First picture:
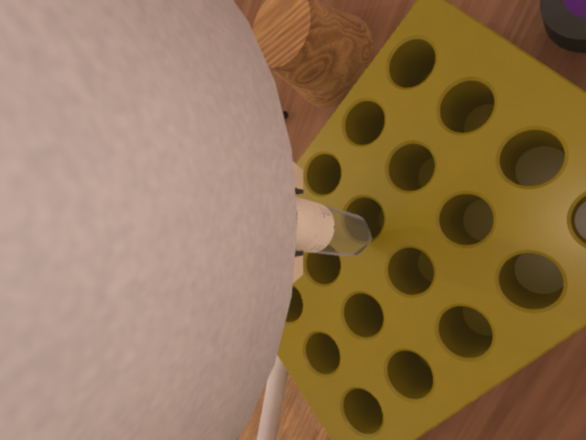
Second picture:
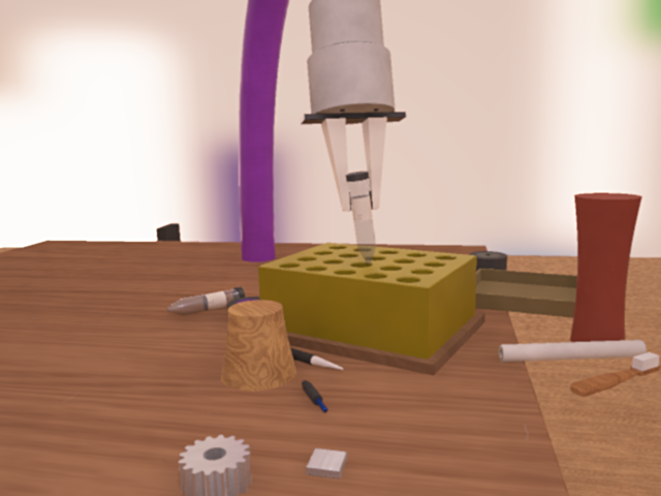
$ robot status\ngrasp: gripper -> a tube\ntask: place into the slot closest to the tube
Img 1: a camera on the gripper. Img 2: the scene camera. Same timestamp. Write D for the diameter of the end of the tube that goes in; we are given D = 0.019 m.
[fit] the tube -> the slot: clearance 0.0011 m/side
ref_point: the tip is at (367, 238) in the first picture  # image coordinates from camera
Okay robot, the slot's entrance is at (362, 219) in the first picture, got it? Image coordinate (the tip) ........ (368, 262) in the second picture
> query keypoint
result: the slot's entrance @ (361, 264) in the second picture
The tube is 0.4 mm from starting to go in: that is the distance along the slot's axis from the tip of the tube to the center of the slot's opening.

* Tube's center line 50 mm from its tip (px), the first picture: (306, 226)
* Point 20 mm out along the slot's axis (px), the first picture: (341, 218)
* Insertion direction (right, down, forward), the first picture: [0.60, 0.00, 0.80]
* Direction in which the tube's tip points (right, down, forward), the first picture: [0.60, 0.12, 0.79]
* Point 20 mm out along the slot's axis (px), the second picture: (360, 245)
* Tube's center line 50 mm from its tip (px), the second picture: (362, 215)
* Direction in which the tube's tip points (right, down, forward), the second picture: [0.15, 0.96, 0.23]
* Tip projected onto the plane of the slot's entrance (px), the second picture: (368, 263)
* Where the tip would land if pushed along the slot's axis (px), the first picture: (367, 238)

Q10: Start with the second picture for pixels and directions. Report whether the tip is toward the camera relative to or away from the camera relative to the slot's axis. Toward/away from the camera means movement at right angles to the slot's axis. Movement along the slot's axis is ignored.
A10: Away

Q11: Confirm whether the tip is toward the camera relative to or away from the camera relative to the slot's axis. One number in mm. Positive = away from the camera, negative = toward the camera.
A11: 6

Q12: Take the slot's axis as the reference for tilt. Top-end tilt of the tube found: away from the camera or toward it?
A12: The top end is tilted 2° toward the camera.

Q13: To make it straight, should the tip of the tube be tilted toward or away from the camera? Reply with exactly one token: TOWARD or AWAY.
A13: TOWARD

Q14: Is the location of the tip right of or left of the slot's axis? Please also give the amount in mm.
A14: Right, 8 mm

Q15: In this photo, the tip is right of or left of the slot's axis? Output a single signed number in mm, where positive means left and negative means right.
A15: -8

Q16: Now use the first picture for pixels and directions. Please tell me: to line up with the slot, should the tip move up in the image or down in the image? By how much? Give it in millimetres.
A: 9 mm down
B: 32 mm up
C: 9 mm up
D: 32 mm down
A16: C

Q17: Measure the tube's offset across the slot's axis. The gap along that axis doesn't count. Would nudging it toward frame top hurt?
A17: No

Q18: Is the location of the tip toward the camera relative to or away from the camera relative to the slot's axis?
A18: Toward

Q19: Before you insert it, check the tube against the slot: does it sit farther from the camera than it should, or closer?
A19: Closer

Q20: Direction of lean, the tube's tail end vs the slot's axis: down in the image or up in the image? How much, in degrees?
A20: Up, 7°
